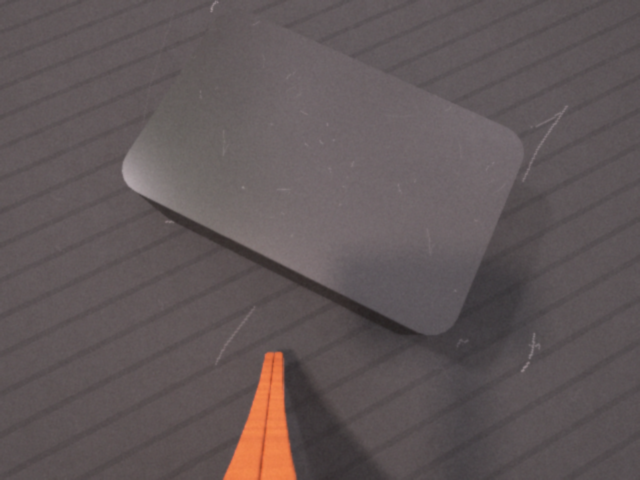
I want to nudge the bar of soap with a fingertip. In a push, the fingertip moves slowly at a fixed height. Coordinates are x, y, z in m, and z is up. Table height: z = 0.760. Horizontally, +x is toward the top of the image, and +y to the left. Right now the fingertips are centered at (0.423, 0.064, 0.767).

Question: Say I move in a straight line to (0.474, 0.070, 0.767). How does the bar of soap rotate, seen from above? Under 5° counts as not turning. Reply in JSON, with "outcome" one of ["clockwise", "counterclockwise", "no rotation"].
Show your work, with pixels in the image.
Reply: The push goes from (275, 357) to (259, 187).
In the image, it goes mostly up.
The center of mass is at (324, 177). Projected to the push's height, it's at (323, 185).
The push's line passes left of the center of mass.
Pushing up, left of the center of mass, turns it clockwise.
Answer: {"outcome": "clockwise"}

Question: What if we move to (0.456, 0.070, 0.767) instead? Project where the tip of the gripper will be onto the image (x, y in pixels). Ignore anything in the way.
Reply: (257, 242)
